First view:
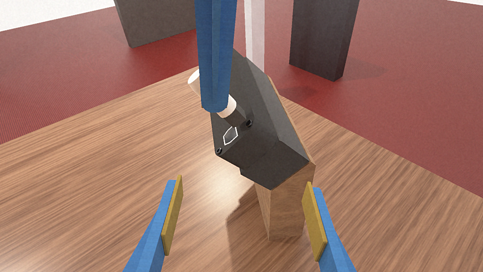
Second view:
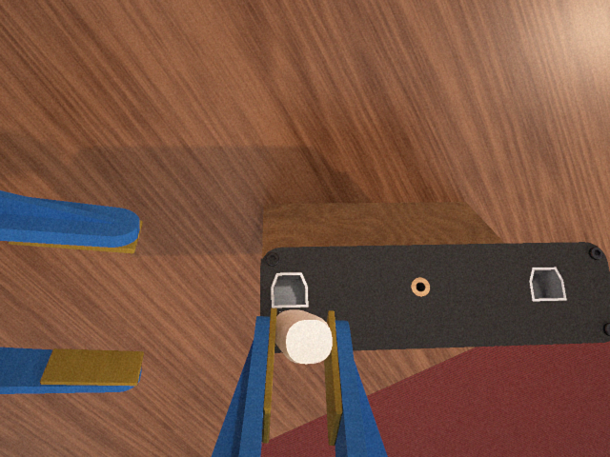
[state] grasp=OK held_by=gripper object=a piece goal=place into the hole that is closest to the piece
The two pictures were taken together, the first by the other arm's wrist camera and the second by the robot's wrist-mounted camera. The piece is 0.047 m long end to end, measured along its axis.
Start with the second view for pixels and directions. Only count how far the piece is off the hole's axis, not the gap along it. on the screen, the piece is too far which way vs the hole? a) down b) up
a
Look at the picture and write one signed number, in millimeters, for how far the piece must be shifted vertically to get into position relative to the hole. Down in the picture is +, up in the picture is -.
-16 mm
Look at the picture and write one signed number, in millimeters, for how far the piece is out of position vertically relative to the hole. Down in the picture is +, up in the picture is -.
+16 mm
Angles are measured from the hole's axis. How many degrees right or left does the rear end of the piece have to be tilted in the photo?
6° left.
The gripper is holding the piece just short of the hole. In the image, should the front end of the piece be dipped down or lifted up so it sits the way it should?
down
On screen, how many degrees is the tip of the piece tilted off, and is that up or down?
7°, up
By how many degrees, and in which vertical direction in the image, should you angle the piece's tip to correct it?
7° down
